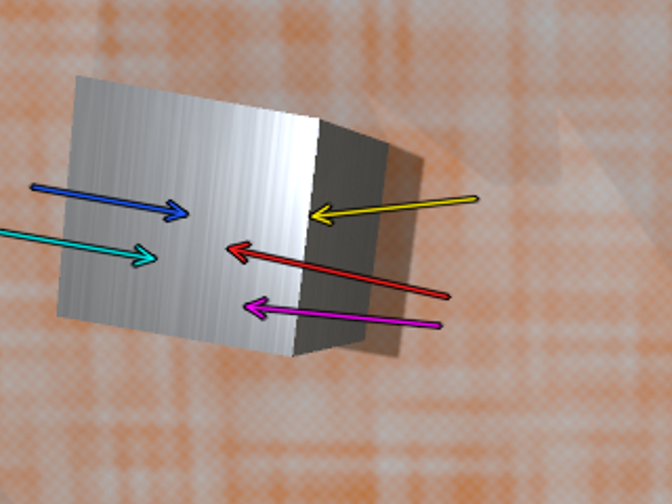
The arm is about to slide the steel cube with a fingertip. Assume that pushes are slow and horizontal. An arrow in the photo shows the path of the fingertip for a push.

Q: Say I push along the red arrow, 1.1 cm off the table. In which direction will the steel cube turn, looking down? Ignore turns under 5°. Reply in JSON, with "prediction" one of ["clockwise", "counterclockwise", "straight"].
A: {"prediction": "clockwise"}
